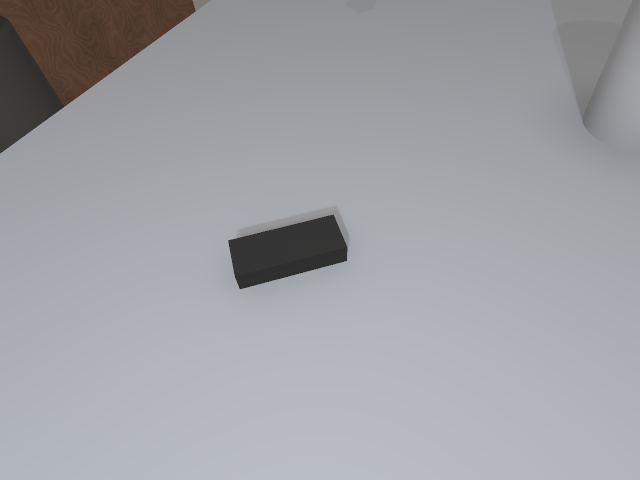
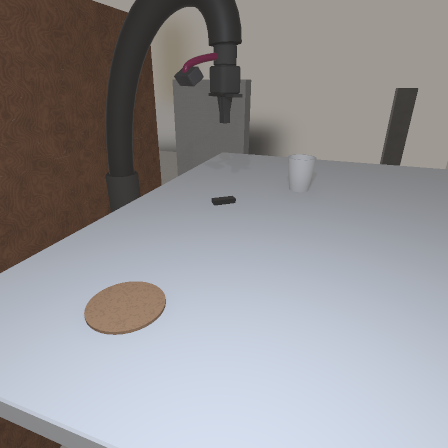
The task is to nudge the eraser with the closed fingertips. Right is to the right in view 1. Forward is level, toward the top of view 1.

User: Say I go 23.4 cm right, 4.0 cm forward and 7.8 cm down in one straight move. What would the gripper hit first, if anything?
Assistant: Nothing
